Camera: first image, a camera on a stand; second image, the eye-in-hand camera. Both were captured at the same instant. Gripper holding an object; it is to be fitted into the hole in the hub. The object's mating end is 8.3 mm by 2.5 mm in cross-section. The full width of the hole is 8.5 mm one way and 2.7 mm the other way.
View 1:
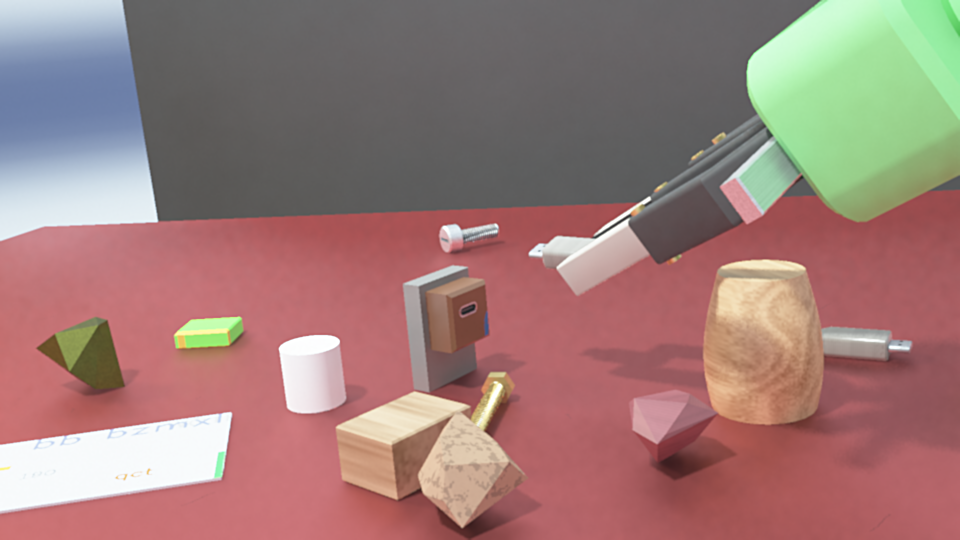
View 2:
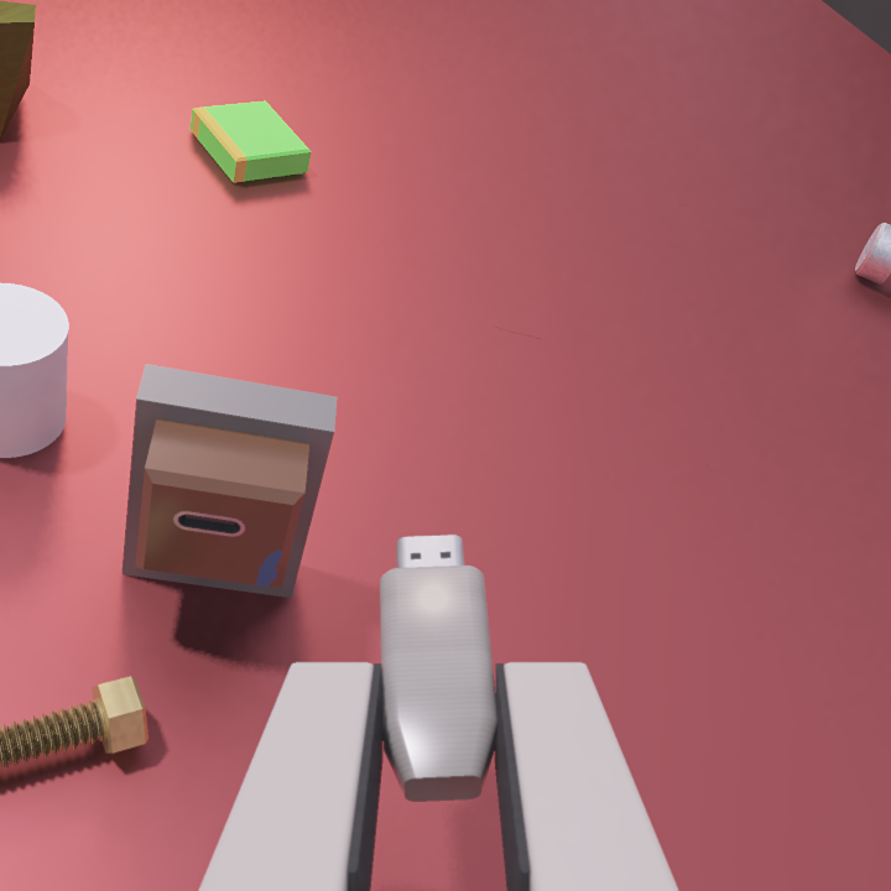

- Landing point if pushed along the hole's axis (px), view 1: (511, 248)

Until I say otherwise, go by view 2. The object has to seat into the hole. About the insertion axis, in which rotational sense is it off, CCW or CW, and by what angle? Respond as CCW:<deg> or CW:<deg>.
CCW:14

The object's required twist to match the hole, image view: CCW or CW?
CW
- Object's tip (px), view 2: (429, 541)
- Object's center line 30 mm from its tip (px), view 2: (441, 760)
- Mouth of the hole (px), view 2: (209, 523)
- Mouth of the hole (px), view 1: (468, 309)
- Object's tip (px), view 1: (534, 251)

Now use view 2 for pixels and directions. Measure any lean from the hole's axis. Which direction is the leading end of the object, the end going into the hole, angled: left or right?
left

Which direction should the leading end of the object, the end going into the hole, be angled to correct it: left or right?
right
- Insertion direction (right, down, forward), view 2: [-0.01, -0.70, 0.71]

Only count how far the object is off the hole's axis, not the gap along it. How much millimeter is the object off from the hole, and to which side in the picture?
28.7 mm to the right

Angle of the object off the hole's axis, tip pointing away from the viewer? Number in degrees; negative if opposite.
-1
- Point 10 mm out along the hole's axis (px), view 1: (490, 312)
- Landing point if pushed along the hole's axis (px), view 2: (428, 479)
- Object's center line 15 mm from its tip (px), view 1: (570, 254)

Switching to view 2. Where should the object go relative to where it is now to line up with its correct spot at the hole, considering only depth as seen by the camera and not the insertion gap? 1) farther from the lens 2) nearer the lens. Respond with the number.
1

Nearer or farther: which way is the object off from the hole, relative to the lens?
Nearer
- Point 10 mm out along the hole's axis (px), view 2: (199, 581)
